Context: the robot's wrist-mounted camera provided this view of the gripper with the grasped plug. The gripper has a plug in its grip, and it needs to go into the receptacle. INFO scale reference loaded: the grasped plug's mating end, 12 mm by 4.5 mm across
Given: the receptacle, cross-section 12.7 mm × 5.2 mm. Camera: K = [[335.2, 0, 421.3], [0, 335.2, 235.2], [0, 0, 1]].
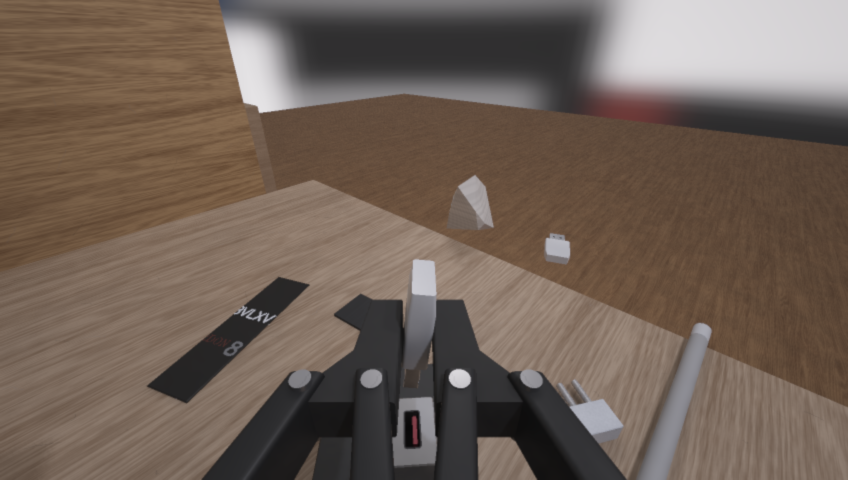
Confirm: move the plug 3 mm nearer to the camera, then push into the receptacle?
Not yet. Swing the plug's top 6.0° to the left, pivoting on its bottom. Roll it 3.5° anticlockwise, as seen from its top. Then make that move, and guide it straight in.

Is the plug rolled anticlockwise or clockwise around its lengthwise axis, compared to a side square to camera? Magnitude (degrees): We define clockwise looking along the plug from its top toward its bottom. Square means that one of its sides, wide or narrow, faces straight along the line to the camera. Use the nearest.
anticlockwise, 4.9°
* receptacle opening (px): [412, 428]
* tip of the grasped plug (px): [411, 371]
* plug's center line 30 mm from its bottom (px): [420, 299]
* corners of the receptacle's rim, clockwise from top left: [404, 411], [418, 411], [420, 446], [405, 447]
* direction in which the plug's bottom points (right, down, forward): [-0.11, 0.87, 0.49]
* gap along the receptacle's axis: 26 mm
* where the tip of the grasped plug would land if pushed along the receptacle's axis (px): [412, 420]
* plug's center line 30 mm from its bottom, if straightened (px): [409, 298]
